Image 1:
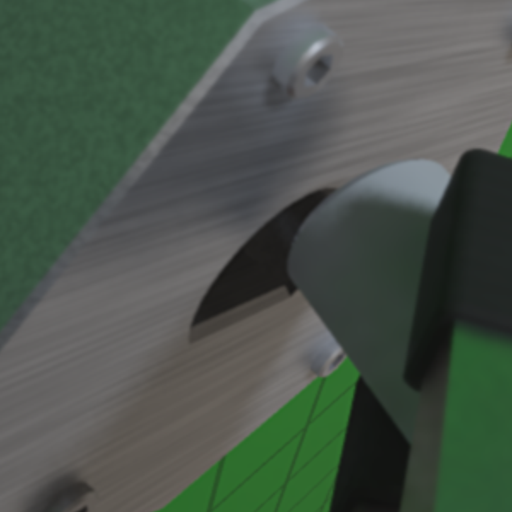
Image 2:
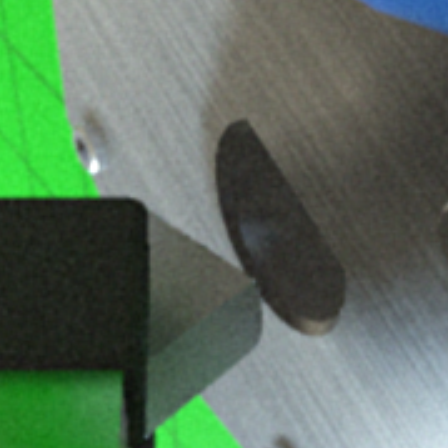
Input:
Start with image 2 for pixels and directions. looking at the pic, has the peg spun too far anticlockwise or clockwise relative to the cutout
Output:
anticlockwise

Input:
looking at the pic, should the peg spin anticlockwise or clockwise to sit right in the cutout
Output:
clockwise

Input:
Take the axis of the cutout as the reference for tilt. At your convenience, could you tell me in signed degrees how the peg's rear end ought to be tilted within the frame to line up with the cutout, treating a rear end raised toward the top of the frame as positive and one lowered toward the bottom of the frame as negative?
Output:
+11°

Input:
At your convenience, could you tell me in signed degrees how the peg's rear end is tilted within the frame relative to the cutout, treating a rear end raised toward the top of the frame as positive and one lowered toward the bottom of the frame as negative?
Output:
-11°

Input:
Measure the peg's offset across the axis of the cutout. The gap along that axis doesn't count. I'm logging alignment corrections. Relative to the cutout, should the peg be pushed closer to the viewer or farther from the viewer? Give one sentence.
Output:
It should be pushed closer to the viewer.

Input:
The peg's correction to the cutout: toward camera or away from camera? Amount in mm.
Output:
Toward camera, 10 mm.

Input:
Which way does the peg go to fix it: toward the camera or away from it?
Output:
Toward the camera, 10 mm.

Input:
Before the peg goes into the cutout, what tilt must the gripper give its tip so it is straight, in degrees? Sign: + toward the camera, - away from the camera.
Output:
+11°

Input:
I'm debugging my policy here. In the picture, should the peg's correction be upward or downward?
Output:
Upward

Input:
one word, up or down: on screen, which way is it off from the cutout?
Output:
down
